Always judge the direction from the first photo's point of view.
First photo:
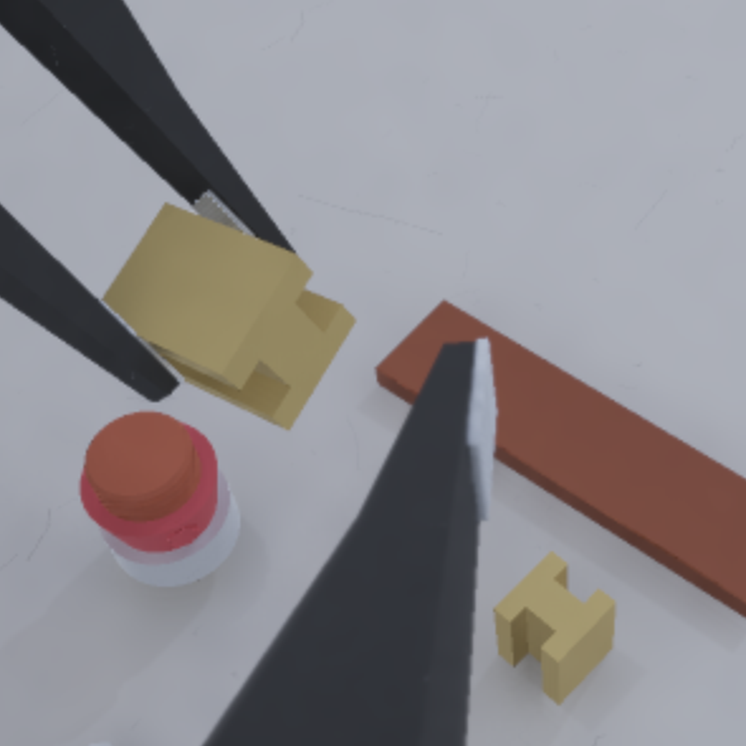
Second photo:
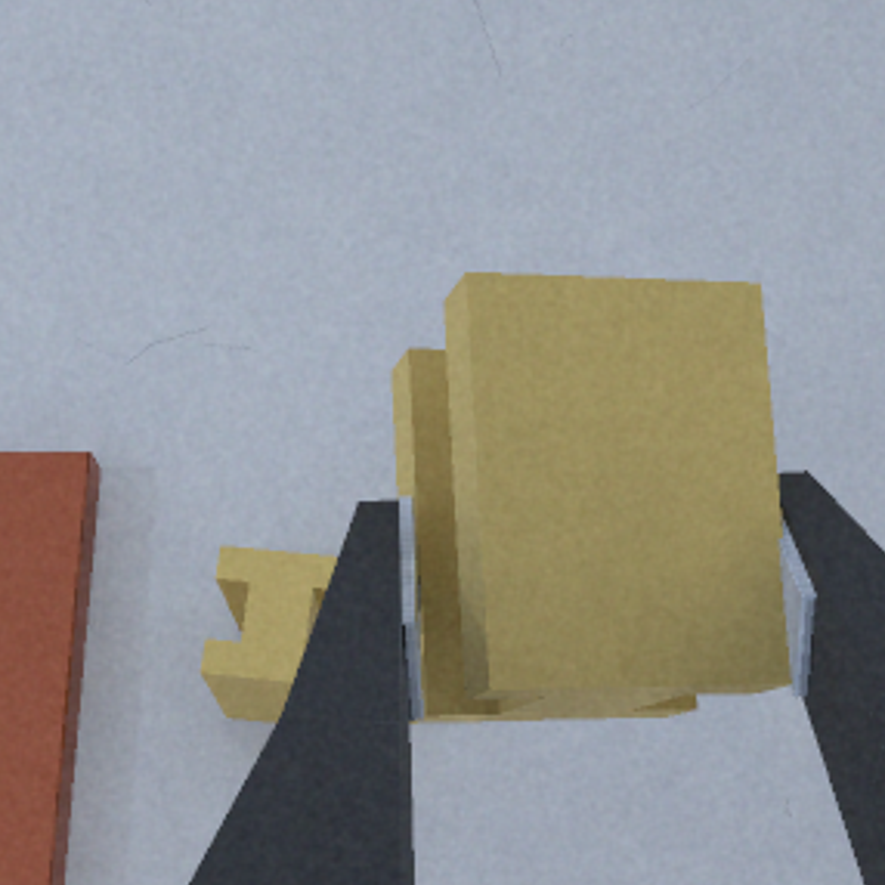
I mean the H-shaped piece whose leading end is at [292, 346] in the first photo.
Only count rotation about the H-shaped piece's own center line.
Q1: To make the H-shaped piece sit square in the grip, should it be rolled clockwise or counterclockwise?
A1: clockwise
